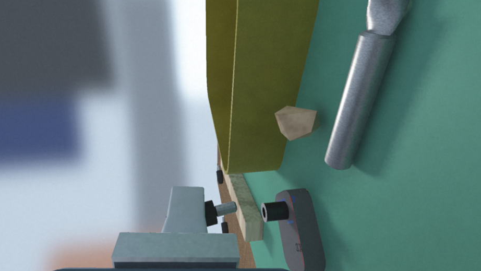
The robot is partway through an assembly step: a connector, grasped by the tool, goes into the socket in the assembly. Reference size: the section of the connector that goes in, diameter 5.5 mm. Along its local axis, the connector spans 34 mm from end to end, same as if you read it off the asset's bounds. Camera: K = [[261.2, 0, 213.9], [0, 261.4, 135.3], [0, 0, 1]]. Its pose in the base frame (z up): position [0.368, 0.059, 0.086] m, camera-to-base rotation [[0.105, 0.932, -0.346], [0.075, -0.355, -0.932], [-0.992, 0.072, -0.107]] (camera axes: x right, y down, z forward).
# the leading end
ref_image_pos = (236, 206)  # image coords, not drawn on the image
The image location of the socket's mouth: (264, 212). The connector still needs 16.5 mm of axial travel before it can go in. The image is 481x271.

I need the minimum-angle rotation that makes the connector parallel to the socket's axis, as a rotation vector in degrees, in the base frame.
[-1, -9, 0]
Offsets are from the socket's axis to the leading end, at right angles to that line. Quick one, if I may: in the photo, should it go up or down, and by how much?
Down, 4.6 mm
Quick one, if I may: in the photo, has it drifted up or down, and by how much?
Up, 4.6 mm
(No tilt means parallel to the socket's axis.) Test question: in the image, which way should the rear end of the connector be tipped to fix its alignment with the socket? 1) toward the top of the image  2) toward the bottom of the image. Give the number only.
1
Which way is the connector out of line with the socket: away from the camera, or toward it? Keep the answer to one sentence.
It is out of line toward the camera.
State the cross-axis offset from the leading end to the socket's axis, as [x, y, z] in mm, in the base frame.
[3.9, -11.1, 0.0]
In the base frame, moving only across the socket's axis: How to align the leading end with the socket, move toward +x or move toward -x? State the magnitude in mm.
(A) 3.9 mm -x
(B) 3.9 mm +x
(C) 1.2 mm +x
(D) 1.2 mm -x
B
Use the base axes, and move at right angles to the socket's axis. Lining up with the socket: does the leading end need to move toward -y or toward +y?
-y
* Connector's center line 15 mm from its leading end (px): (206, 213)
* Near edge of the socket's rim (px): (265, 212)
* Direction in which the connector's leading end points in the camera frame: [0.97, -0.22, 0.15]
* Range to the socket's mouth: 14.9 cm
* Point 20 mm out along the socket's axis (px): (227, 216)
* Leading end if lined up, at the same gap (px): (233, 215)
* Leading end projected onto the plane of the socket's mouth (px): (268, 202)
